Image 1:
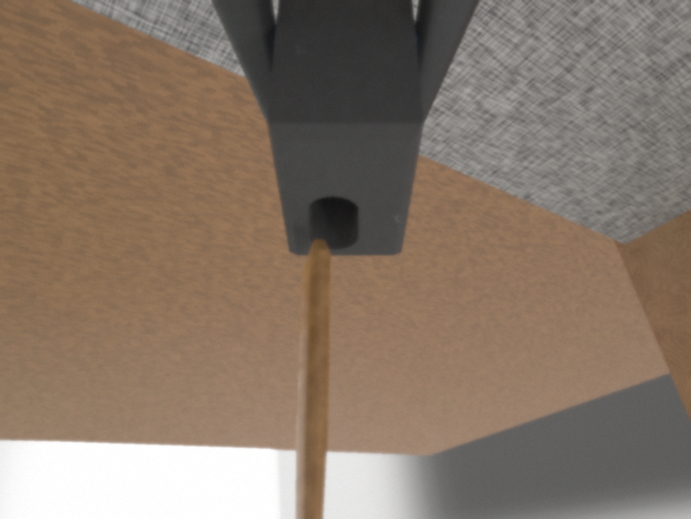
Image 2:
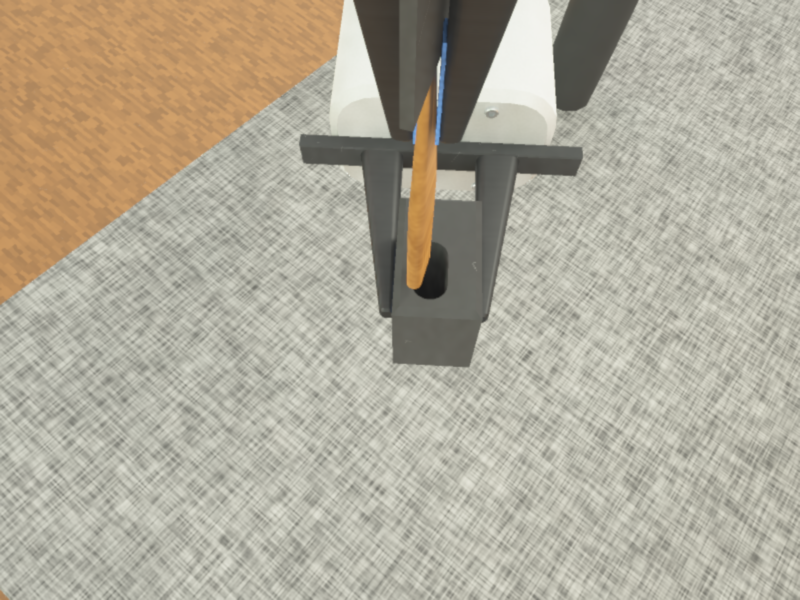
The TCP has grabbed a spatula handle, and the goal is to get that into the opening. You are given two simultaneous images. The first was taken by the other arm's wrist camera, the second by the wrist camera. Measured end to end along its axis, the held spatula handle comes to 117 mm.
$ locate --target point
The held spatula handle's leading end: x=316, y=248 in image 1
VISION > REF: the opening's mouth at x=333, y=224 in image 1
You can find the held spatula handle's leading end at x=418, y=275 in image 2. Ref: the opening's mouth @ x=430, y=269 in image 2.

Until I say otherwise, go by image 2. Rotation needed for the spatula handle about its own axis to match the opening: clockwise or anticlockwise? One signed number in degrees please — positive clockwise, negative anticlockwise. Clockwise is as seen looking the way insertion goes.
-13
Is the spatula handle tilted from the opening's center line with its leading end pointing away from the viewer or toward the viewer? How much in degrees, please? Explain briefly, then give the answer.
If it were straight, the spatula handle would be seen about 30° from end-on
It's seen about 29° from end-on
Its tail end leans 30 - 29 = 1° toward the viewer, so its leading end points away from the viewer
So: 1° away
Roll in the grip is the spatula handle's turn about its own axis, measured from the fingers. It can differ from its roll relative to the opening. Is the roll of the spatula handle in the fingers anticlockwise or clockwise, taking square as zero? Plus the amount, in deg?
13° clockwise
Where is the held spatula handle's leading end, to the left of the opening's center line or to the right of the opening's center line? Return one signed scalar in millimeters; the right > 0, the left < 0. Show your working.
Leading end at x=418, y=275, opening at x=430, y=269
Gap along the axis ≈ 3.4 mm
Pushed straight in, it lands at x=417, y=280
Its miss has a component of 11.9 px to the left
Scale that way ≈ 3.4 px/mm
Offset = 11.9 / 3.4 = 3.5 mm
So: -3.5
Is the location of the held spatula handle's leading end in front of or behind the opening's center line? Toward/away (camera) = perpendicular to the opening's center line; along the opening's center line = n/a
In front
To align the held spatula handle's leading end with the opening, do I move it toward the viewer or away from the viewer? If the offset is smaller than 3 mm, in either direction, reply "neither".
Away
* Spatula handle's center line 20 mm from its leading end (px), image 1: x=314, y=338
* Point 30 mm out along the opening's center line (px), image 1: x=331, y=364
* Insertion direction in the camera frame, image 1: [0.00, -0.87, 0.50]
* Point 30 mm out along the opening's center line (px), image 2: x=435, y=210
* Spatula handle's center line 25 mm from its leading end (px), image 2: x=420, y=228
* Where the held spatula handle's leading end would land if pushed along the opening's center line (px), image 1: x=317, y=235
